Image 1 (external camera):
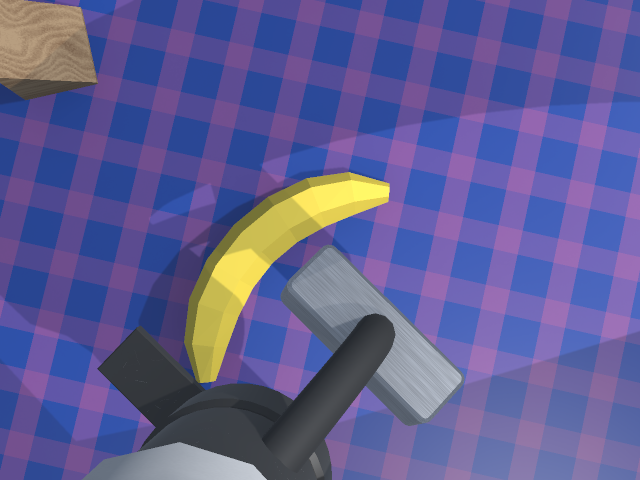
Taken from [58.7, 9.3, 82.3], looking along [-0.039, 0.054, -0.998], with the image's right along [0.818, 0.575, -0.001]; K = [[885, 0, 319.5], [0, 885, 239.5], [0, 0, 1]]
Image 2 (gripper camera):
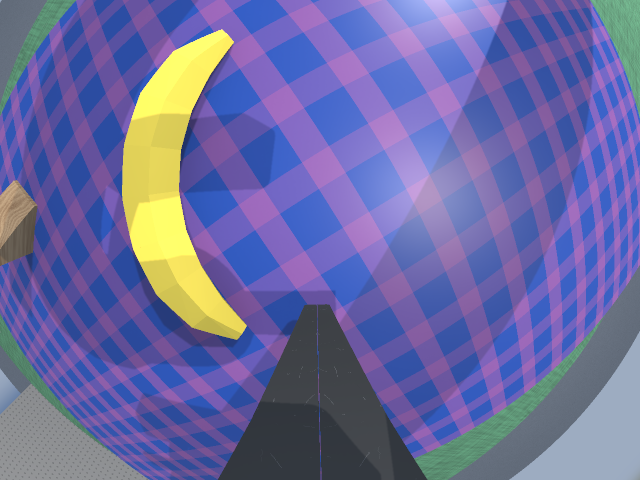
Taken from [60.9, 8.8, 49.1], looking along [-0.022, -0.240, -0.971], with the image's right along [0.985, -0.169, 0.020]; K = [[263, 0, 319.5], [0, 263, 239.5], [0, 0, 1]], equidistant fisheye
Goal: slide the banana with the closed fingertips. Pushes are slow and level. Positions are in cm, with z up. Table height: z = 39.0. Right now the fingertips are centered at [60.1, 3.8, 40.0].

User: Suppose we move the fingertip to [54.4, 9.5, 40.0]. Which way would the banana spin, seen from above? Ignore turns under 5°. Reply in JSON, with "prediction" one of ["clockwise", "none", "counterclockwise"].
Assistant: {"prediction": "clockwise"}
